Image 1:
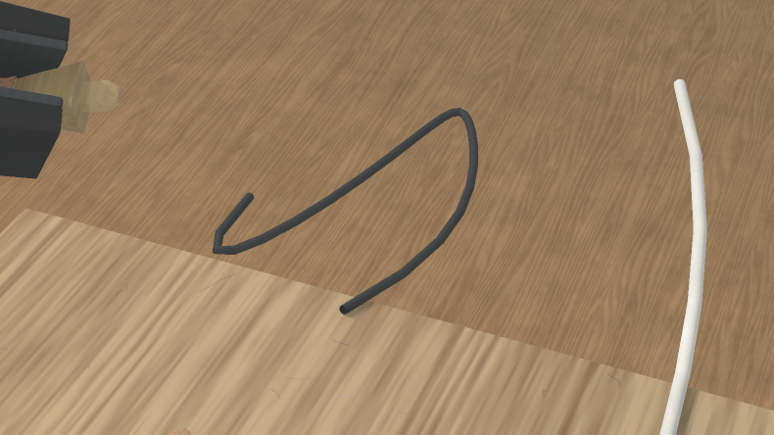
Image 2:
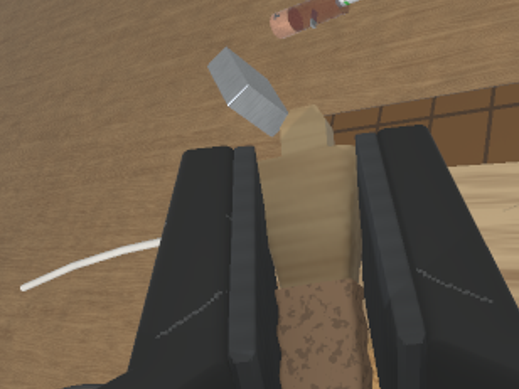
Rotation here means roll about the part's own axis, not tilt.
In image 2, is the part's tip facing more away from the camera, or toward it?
away
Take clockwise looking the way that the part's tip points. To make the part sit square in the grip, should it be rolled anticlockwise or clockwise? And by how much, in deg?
clockwise, 16 deg
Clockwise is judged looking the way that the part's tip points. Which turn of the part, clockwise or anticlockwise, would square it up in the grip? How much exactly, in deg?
clockwise, 16 deg
